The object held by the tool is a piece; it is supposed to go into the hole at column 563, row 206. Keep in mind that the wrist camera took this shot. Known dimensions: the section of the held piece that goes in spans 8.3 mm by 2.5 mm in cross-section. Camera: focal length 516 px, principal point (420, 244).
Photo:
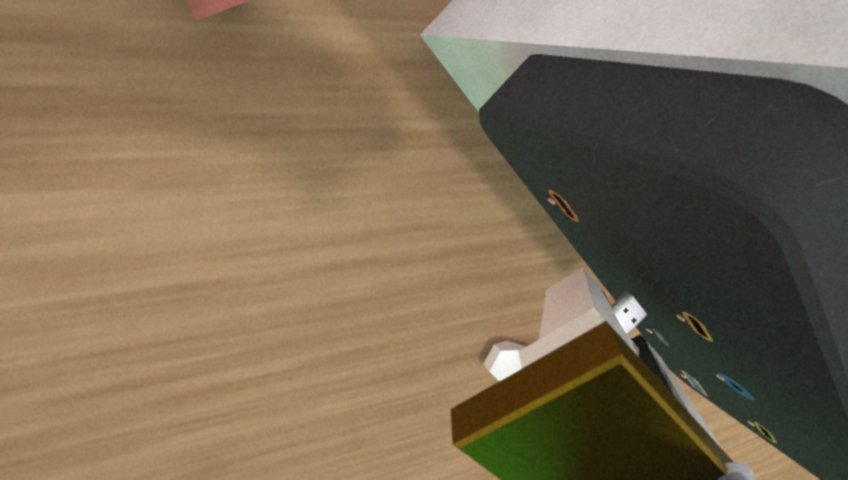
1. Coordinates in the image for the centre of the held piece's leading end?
(636, 302)

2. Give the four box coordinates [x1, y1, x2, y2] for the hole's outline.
[552, 193, 574, 218]

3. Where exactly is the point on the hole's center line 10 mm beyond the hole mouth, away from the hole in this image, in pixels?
(534, 237)

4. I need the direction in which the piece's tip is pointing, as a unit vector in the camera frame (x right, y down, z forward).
[0.71, -0.70, 0.00]

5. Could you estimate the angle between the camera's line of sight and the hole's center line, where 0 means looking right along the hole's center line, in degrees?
76°

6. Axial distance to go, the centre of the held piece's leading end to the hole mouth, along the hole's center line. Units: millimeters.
5.8 mm

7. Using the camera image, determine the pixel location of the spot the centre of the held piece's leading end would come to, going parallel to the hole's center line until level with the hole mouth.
(654, 283)

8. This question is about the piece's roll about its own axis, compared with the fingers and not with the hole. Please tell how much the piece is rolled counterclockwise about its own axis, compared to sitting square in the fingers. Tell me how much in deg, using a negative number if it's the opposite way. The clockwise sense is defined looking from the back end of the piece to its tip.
0

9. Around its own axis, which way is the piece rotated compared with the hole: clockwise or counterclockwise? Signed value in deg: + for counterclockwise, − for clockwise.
+9

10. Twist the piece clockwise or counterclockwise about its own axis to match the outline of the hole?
Clockwise

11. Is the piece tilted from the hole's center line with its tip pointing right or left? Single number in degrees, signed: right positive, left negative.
+2

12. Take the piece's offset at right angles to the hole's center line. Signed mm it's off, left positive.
-25.8 mm

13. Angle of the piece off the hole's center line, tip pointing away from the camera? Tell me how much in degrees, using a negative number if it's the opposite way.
0

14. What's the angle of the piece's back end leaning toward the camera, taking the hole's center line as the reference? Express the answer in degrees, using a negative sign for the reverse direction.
0
